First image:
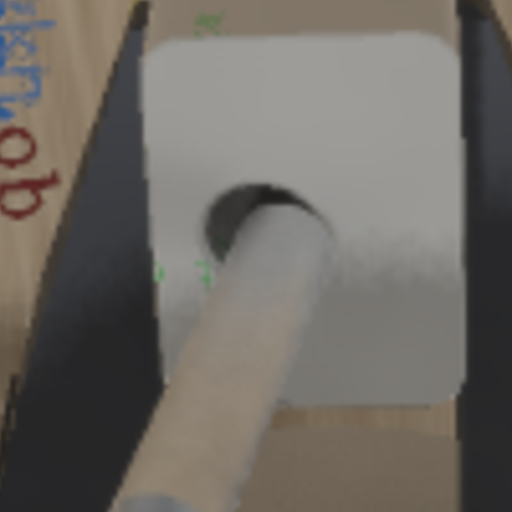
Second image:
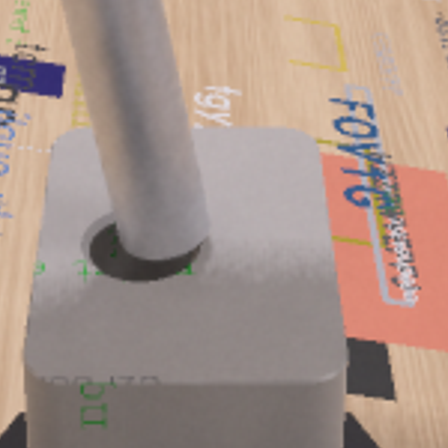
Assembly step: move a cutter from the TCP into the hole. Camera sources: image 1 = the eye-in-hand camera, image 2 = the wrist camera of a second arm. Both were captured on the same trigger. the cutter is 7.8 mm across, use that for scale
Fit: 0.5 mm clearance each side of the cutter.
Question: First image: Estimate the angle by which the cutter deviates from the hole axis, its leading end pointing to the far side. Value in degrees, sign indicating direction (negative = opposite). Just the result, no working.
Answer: -1
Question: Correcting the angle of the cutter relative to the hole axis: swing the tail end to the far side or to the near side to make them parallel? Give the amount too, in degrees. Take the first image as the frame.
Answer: 1° to the near side
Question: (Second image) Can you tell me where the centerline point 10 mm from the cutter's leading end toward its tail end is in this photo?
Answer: (144, 138)
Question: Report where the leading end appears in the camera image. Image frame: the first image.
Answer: (286, 241)
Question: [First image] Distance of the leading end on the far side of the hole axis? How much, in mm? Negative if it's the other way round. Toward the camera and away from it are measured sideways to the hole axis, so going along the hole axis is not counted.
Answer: -0.1
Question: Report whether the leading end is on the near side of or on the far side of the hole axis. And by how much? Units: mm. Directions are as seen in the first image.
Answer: 0.1 mm to the near side
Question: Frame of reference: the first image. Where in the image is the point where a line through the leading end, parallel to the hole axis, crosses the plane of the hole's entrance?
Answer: (287, 237)
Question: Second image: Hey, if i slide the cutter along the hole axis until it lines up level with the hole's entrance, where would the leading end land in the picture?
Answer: (167, 244)
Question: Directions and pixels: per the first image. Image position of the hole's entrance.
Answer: (259, 235)
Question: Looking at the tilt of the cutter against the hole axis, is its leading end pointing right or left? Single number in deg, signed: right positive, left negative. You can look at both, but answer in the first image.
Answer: 11
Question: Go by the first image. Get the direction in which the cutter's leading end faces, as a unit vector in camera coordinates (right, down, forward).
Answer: [0.31, -0.41, 0.85]
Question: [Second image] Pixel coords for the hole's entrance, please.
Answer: (141, 243)
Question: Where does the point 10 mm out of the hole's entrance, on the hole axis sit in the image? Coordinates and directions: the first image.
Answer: (255, 300)
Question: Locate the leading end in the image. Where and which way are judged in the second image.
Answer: (167, 237)
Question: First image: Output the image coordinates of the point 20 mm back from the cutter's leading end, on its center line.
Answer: (230, 374)
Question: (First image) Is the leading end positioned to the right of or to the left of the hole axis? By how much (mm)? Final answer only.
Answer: 2.2 mm right
